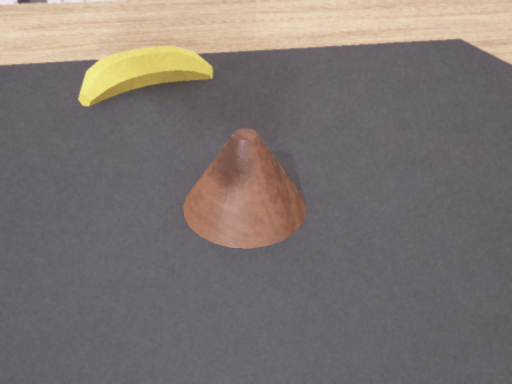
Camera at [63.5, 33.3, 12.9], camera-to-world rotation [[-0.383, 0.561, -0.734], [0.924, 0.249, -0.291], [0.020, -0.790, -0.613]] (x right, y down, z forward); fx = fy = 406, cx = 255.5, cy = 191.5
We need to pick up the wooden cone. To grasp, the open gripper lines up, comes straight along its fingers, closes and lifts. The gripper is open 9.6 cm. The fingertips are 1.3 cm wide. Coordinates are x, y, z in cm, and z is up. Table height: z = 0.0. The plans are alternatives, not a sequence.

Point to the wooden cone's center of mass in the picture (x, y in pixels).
[245, 185]

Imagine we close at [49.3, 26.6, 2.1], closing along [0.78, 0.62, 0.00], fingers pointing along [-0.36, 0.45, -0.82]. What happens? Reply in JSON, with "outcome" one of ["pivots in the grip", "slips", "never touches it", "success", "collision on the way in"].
{"outcome": "slips"}

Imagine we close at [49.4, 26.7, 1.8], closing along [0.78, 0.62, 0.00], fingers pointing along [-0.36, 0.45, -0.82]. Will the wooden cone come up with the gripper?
No.
